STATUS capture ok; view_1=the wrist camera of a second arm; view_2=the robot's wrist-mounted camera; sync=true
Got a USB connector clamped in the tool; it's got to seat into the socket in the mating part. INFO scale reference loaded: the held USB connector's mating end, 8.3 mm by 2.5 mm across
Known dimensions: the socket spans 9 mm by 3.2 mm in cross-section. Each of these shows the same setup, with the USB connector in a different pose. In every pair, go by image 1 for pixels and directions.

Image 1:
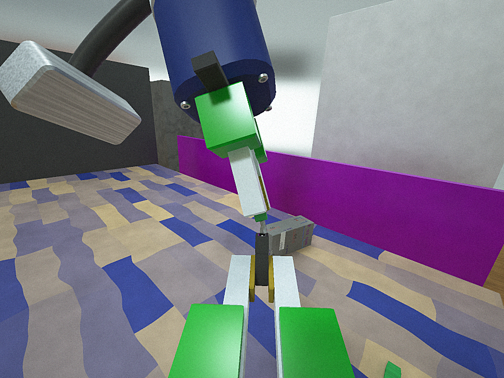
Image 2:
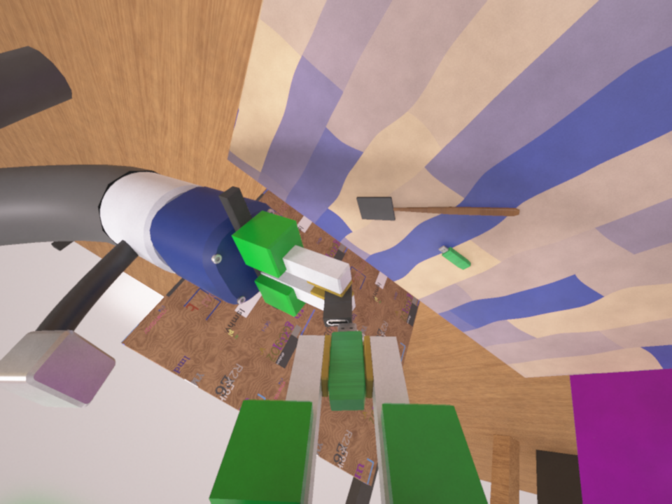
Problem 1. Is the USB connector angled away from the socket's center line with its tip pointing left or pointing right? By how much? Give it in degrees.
Right, 15.5 degrees
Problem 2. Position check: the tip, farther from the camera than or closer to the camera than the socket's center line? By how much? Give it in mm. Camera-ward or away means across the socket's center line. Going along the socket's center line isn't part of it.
Farther, 4.1 mm
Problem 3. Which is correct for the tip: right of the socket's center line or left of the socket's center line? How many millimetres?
Right, 1.8 mm
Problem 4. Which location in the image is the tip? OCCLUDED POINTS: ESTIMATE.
[265, 232]
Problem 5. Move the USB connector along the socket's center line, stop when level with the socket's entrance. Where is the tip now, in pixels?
[265, 233]

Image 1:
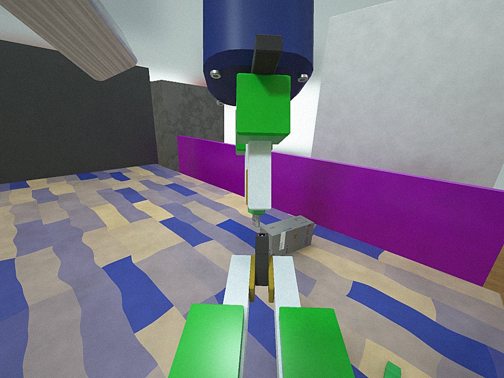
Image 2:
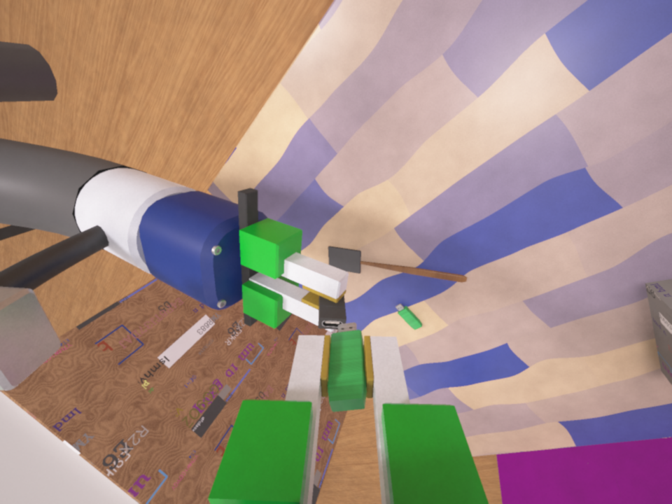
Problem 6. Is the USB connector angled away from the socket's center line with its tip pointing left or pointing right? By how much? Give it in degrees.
Right, 0.3 degrees
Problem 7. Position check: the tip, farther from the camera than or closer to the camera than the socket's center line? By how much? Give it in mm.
Farther, 6.3 mm
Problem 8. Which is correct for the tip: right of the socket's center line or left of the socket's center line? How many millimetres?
Left, 3.3 mm
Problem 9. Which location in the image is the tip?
[256, 226]
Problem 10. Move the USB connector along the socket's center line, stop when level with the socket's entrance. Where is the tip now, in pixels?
[256, 232]

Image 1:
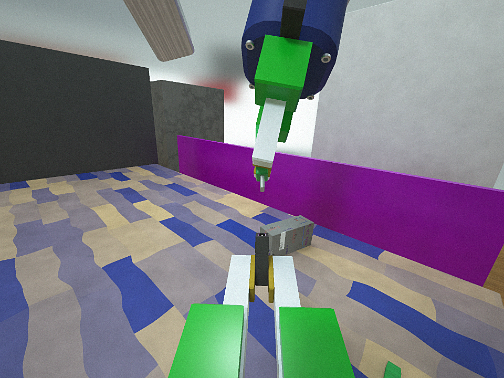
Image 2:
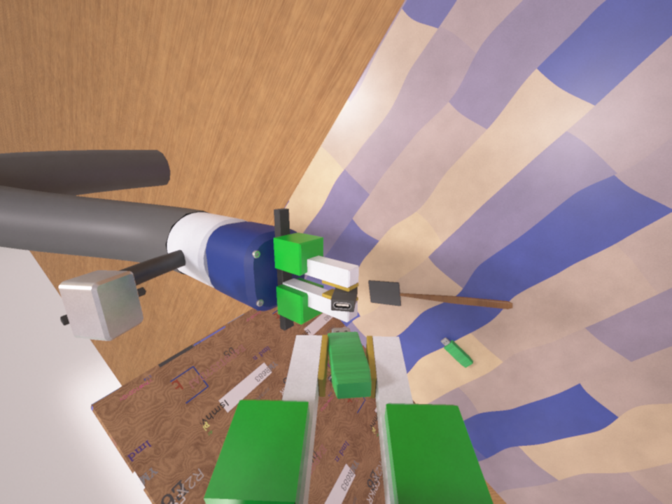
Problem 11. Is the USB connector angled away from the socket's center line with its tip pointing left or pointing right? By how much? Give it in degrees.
Right, 1.6 degrees
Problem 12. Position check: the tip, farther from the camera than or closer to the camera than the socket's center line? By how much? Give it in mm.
Farther, 2.6 mm
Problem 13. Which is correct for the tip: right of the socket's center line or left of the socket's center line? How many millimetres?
0.0 mm
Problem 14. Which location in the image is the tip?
[262, 189]
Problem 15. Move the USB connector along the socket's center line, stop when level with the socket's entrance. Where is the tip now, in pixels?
[262, 233]

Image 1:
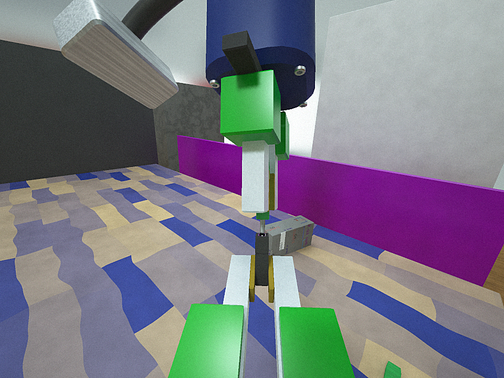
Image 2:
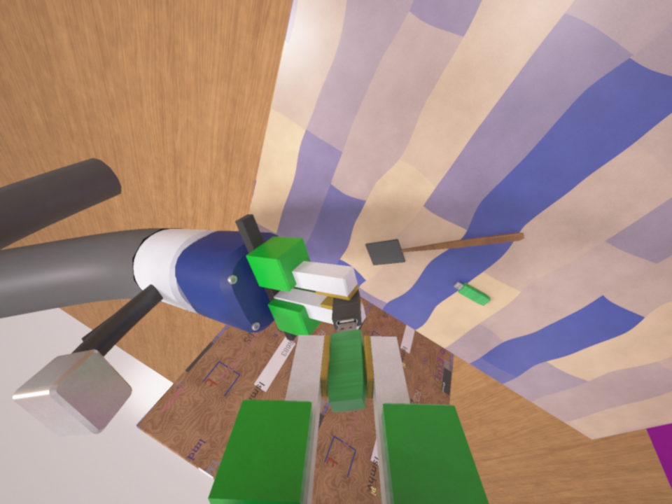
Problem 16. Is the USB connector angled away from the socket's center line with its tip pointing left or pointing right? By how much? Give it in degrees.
Left, 0.4 degrees
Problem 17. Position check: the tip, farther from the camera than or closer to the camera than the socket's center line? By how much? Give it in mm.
Farther, 0.1 mm
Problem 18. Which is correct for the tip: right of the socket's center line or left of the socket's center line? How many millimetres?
Right, 0.2 mm
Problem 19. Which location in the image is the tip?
[262, 231]
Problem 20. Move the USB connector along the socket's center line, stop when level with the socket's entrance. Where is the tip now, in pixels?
[262, 234]
